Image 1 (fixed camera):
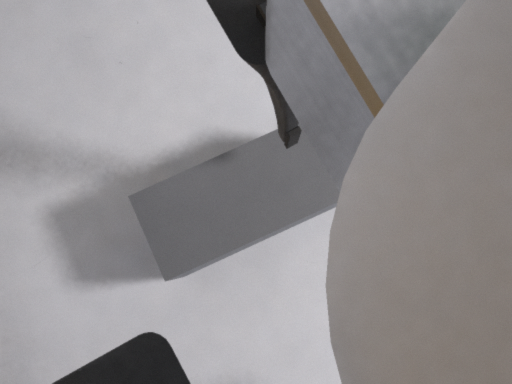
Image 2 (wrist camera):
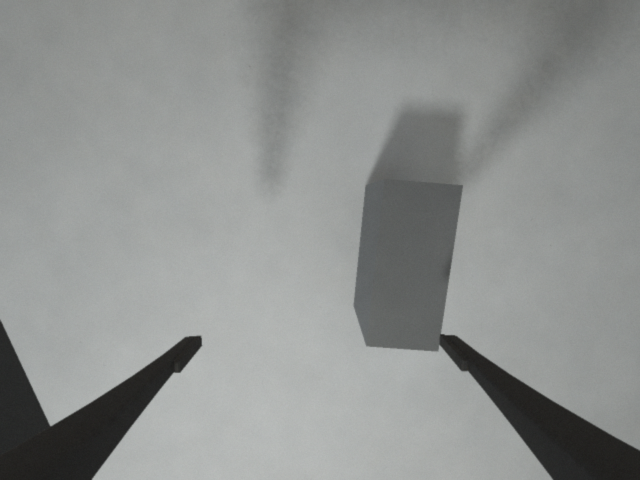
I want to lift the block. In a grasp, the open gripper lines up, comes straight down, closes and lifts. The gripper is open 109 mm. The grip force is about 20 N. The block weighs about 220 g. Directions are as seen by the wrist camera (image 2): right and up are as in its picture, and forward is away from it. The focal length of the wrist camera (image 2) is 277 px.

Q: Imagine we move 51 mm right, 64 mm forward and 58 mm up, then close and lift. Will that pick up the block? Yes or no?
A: Yes

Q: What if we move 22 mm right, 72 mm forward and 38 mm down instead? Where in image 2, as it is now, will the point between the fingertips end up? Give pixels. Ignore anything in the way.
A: (350, 356)

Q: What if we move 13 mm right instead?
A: (349, 339)

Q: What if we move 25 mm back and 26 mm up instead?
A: (320, 293)

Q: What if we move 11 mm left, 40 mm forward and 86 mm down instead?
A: (301, 459)
